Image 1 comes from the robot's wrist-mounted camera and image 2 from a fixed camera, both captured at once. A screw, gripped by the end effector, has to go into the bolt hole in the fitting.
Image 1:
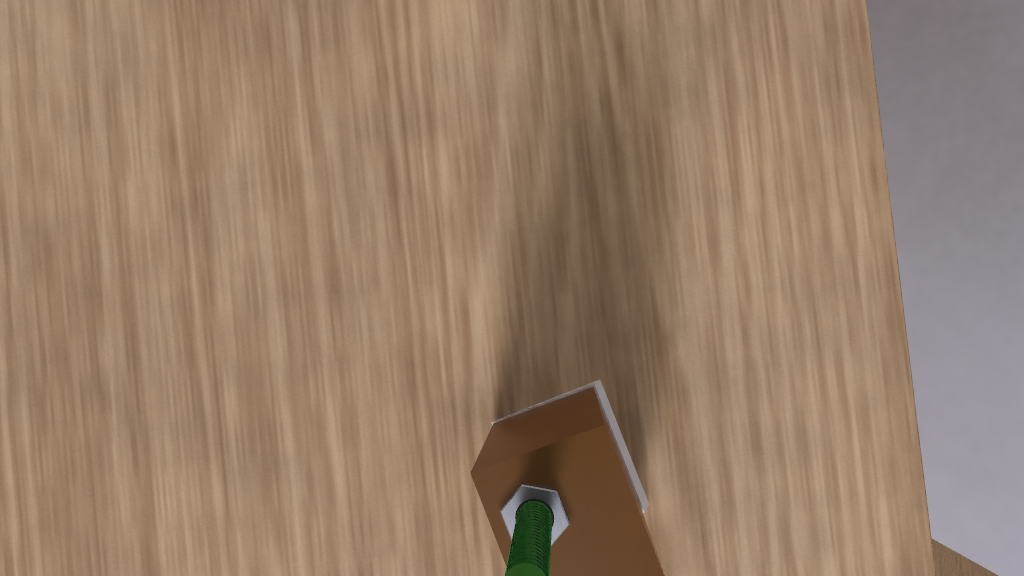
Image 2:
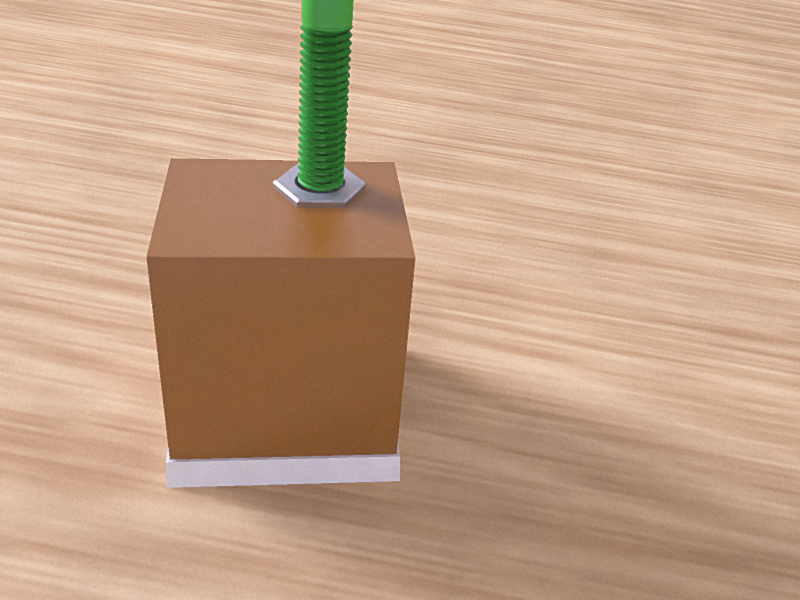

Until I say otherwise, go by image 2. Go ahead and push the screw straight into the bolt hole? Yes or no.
Yes. It's lined up and straight, so guide it straight in.
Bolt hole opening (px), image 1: (534, 518)
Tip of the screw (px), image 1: (534, 517)
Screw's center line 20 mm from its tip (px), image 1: (530, 547)
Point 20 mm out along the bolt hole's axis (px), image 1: (531, 548)
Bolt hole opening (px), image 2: (320, 181)
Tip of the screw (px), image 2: (320, 180)
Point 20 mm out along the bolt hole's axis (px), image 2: (321, 106)
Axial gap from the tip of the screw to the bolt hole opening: 0.2 mm
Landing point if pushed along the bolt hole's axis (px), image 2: (320, 181)
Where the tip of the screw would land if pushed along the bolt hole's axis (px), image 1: (534, 517)
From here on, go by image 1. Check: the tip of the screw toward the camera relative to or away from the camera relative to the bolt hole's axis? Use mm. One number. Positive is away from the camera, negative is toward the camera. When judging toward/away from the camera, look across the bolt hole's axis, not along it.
-0.1
